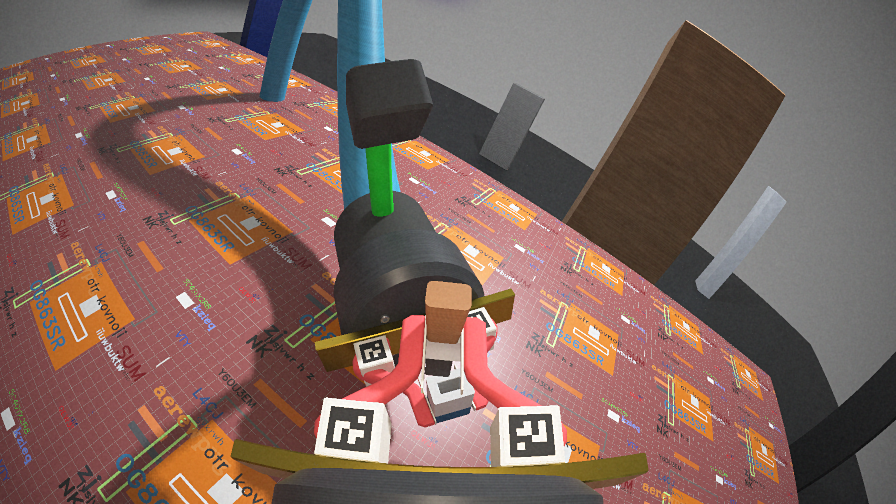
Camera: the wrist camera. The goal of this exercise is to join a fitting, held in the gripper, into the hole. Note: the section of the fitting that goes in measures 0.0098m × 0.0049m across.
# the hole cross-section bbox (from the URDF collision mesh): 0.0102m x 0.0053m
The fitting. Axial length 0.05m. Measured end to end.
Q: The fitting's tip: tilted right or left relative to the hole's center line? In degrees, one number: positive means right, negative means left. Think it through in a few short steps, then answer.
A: Tip at (437, 371)
30 mm back along its center line: (443, 331)
If it were straight, that would be at (437, 333)
The difference has a component of 5.8 px right
At about 3.0 px/mm, that's 5.8 / 3.0 = 1.9 mm
Its tail end leans asin(1.9 / 30) = 4° that way, so its tip points left
Answer: -4

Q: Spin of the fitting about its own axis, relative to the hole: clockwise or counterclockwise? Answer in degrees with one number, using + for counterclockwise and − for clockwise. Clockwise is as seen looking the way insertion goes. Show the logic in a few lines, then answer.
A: Across its tip, its midline runs from (426, 370) to (447, 372)
Matched to the hole, that would run from (427, 373) to (447, 369)
So it's rolled about 21° clockwise
Answer: -21
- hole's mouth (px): (450, 385)
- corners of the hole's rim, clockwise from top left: (437, 383), (459, 377), (463, 387), (440, 394)
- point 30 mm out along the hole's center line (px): (452, 353)
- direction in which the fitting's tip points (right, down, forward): [-0.09, 0.70, 0.70]
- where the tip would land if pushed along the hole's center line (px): (437, 383)
